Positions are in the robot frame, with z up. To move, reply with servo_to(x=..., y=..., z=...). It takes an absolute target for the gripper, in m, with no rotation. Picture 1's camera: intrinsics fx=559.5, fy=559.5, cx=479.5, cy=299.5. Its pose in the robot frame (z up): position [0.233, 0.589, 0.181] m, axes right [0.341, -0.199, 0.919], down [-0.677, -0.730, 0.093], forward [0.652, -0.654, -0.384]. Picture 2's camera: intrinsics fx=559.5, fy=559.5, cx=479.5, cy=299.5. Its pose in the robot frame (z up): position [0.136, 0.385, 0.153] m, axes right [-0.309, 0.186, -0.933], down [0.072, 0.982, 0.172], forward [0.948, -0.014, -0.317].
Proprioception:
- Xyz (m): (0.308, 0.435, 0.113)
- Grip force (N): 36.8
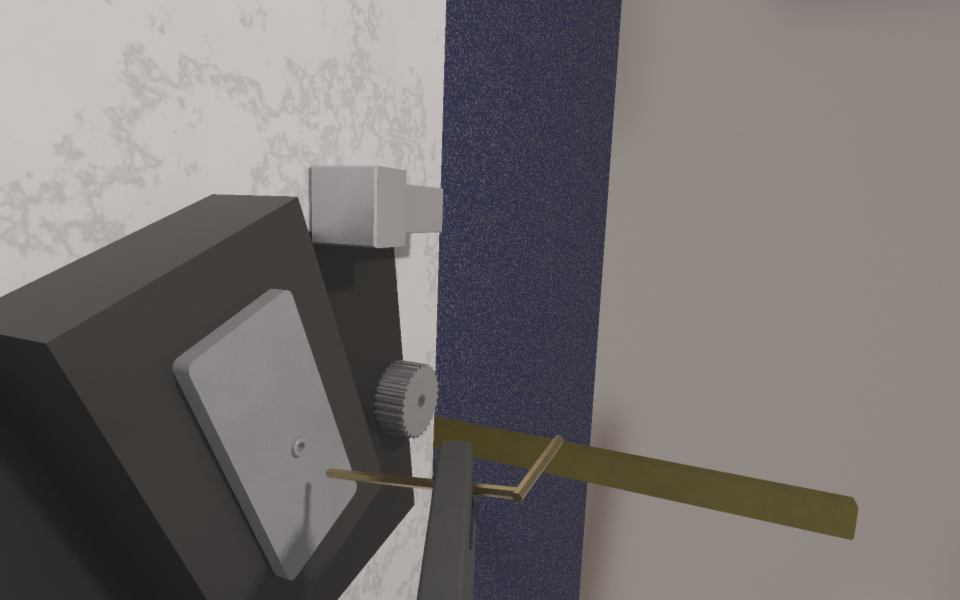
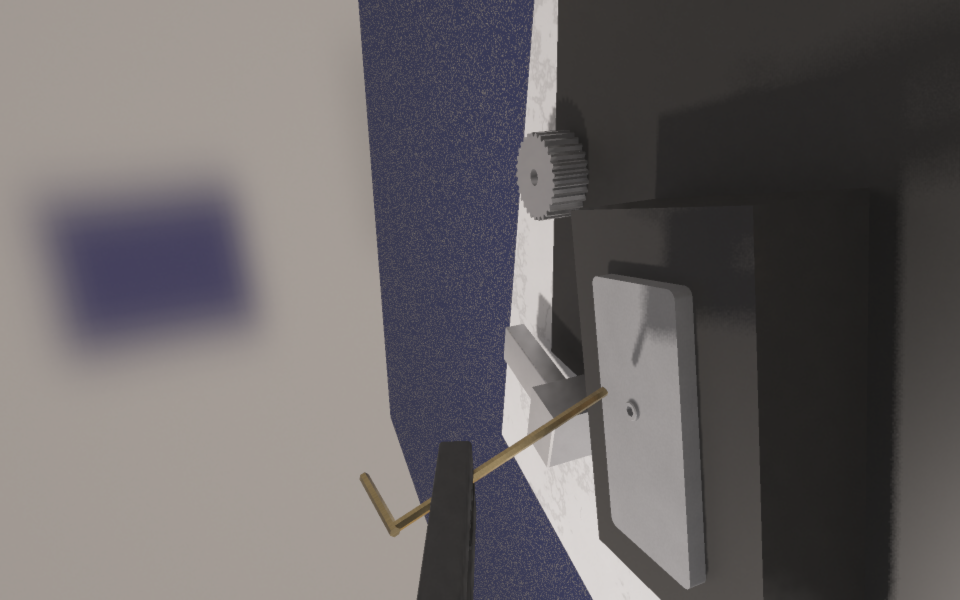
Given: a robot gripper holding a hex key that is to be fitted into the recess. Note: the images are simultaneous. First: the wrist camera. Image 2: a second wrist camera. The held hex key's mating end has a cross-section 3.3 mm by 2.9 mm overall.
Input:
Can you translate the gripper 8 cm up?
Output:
servo_to(x=0.308, y=0.435, z=0.193)
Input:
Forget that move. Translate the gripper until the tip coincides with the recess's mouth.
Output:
servo_to(x=0.311, y=0.445, z=0.104)
